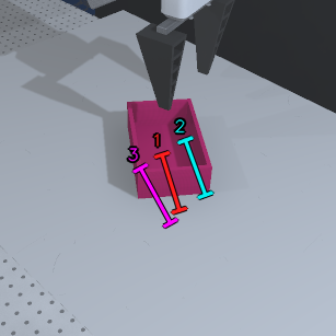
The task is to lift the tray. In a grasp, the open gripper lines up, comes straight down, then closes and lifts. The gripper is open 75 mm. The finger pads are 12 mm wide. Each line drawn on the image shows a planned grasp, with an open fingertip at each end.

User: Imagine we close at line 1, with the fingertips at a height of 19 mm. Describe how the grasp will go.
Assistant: It's held firmly, and lifts cleanly.
